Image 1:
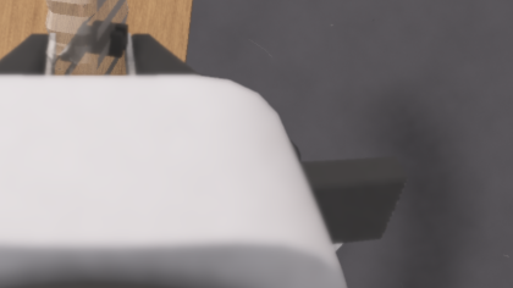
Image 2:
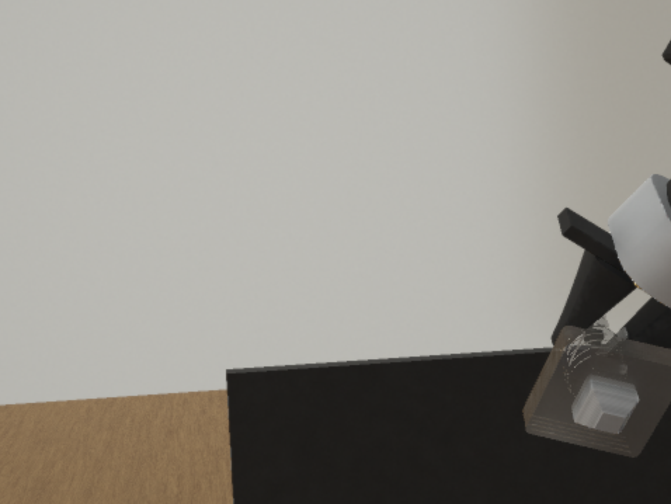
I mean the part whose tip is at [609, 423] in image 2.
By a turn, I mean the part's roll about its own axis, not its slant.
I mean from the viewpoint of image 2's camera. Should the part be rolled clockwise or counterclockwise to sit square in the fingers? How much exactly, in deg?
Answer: Clockwise, 19°
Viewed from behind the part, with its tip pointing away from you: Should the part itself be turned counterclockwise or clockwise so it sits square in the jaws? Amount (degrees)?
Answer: Counterclockwise, 19°
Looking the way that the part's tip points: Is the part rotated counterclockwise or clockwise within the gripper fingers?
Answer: Clockwise
